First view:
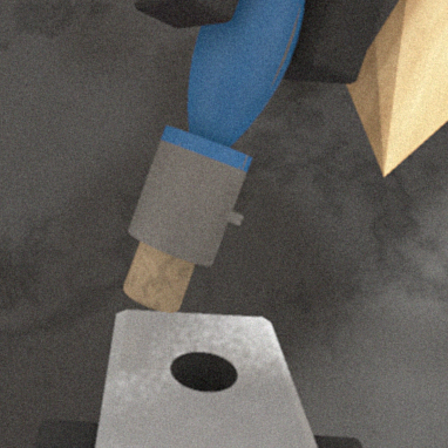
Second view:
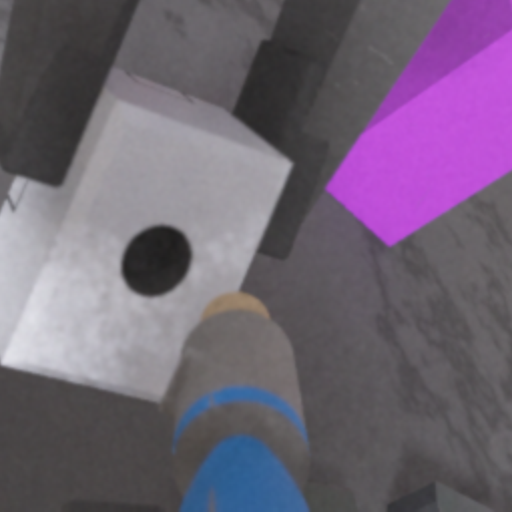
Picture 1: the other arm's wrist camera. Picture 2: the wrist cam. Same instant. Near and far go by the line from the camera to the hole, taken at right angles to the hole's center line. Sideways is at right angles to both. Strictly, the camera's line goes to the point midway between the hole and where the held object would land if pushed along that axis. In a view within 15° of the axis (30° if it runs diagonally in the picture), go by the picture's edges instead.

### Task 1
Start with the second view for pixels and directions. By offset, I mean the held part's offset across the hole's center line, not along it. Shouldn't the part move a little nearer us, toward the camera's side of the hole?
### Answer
Yes

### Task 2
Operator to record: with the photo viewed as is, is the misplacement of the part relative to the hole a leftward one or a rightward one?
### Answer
Rightward

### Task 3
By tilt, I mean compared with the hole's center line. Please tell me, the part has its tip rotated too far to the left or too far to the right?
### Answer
Too far to the right.
